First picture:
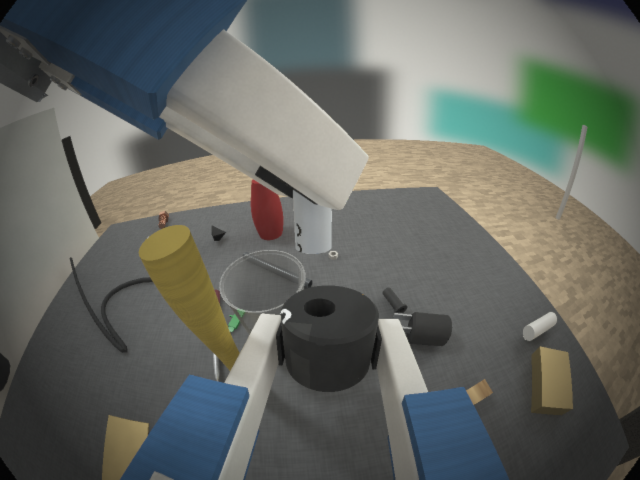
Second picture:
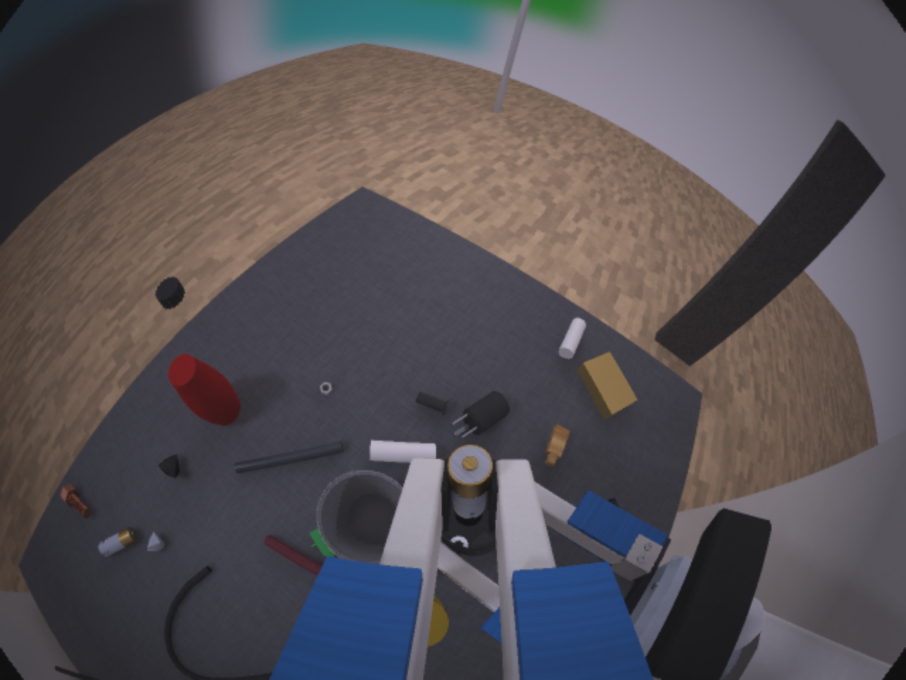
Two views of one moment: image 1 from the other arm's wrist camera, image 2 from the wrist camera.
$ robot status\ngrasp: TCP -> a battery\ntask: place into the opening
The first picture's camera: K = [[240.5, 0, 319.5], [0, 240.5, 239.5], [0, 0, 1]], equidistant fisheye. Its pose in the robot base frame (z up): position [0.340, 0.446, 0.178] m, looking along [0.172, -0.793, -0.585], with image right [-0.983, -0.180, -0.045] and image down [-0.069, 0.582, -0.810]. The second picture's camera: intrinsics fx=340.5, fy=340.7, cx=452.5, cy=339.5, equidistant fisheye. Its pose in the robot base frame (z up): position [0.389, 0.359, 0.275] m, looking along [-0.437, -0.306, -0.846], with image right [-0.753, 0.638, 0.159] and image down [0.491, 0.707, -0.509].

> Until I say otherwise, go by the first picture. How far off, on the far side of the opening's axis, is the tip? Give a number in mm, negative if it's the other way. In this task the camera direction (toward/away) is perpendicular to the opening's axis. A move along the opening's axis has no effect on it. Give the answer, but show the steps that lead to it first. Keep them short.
The first picture: tip at (313, 247), opening at (319, 307)
The second picture: tip at (469, 503), opening at (468, 513)
Let g be the gap along the axis, d the offset away from the first picture's camera, and s the offset to the right in the first picture
s ≈ -2.7 mm
In the first picture it looks 23.3 mm out along the axis: 0.82 g + 0.57 d + 0.01 s = 23.3
In the second picture it looks 0.1 mm across the axis (right is positive): -0.81 d + 0.58 s = 0.1
Solving: g = 29.9 mm, d = -2.1 mm
So: -2.1
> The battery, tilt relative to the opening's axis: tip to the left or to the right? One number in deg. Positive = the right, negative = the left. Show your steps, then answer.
Tip at (313, 247)
10 mm back along its center line: (313, 223)
If it were straight, that would be at (313, 223)
The difference has a component of 0.6 px to the left
At about 2.62 px/mm, that's 0.6 / 2.62 = 0.2 mm
Its back end leans asin(0.2 / 10) = 1° that way, so its tip points to the right
So: +1
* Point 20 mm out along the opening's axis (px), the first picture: (320, 268)
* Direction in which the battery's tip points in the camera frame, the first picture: [0.01, 0.94, 0.34]
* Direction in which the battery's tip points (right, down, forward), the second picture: [0.04, 0.67, 0.74]
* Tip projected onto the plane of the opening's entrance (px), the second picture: (468, 519)
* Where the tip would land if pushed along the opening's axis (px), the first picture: (313, 309)
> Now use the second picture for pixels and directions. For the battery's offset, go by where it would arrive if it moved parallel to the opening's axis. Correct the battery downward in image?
No
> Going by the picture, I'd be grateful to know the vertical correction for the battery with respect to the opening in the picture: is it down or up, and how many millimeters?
Up, 3.5 mm
